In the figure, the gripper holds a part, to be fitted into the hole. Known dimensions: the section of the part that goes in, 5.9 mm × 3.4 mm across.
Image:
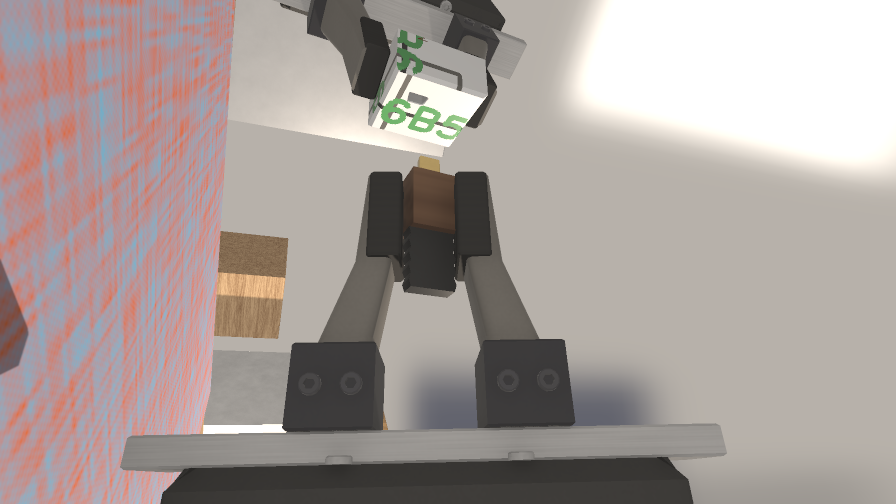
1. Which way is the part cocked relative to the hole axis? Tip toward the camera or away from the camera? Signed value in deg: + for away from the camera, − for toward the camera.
0
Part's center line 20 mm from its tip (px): [428, 225]

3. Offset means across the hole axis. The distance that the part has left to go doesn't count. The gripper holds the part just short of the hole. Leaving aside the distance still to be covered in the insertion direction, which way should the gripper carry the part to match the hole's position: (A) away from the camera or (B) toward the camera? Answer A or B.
A

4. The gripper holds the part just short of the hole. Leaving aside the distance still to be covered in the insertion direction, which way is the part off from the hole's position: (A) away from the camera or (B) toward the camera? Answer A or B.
B
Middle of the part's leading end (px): [427, 161]
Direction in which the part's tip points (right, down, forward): [-0.03, -0.90, 0.44]
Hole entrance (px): [416, 99]
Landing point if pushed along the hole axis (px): [427, 84]
